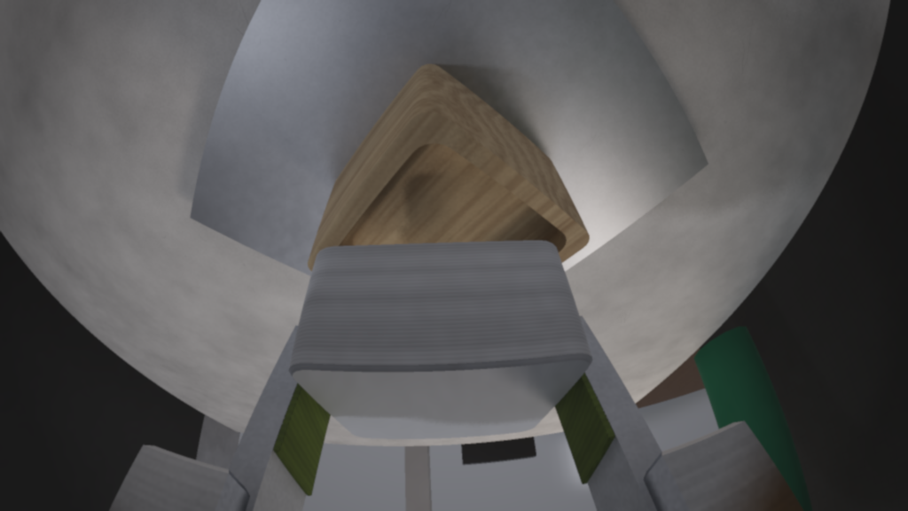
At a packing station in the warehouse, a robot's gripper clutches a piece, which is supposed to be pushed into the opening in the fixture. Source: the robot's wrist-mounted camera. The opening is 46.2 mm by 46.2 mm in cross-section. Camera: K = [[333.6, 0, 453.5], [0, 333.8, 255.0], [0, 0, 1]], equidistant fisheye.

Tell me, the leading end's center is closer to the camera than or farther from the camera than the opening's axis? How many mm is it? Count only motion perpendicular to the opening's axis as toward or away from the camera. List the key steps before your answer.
Leading end at (438, 312), opening at (446, 254)
Gap along the axis ≈ 15.4 mm
Pushed straight in, it lands at (436, 261)
Its miss has a component of 7.1 px farther from the camera
Scale that way ≈ 2.71 px/mm
Offset = 7.1 / 2.71 = 2.6 mm
=> 2.6 mm farther
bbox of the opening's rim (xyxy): [323, 133, 573, 322]
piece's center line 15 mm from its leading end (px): (441, 374)
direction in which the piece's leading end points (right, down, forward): [-0.06, -0.73, 0.68]
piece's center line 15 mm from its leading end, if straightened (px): (441, 374)
